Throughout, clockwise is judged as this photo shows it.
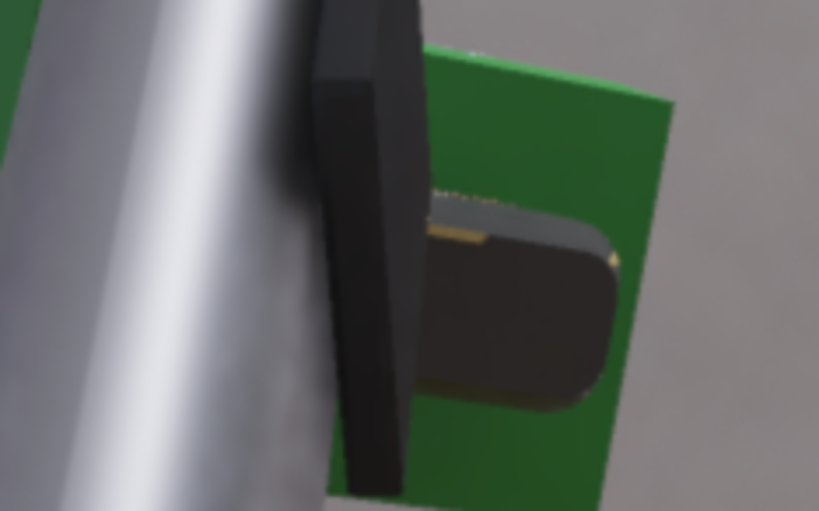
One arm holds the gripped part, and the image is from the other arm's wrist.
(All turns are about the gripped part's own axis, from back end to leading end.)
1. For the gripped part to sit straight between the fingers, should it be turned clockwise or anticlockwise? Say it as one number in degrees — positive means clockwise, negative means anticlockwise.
-7
